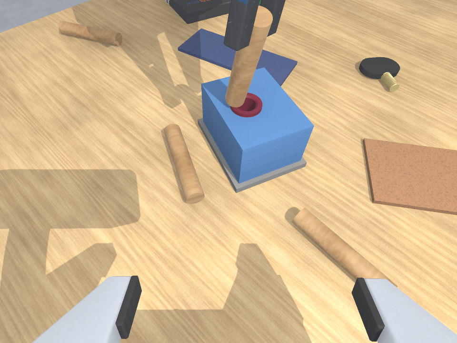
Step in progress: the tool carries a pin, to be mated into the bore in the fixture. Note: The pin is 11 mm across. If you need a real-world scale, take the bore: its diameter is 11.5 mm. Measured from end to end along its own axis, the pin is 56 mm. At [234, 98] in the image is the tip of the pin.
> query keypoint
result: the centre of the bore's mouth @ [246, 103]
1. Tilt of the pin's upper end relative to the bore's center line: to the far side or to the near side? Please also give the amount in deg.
15° to the near side

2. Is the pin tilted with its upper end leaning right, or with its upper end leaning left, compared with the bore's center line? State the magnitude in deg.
8° right

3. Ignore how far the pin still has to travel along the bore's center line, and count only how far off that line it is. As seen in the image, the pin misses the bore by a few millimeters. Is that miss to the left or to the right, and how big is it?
To the left, 7 mm

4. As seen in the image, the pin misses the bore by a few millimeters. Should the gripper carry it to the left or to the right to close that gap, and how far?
To the right, 7 mm
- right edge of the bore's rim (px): [256, 104]
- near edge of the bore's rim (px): [245, 110]
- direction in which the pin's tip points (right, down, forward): [-0.15, 0.34, 0.93]
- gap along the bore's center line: 2 mm
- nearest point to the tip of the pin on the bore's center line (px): [246, 100]
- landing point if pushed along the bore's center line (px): [234, 101]
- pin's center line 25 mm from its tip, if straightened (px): [237, 59]
